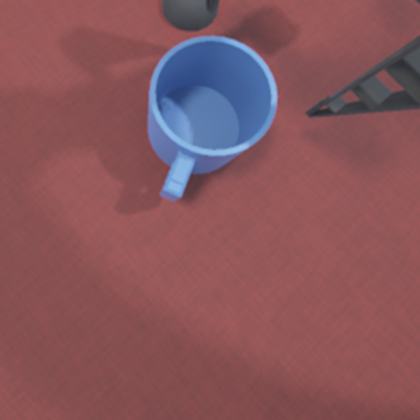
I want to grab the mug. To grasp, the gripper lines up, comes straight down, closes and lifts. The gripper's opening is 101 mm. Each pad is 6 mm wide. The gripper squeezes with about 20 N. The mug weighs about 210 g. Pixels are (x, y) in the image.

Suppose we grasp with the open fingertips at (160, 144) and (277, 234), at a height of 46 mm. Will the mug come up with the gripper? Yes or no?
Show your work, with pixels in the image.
Way in: a finger hits the mug at (164, 130).
Answer: No
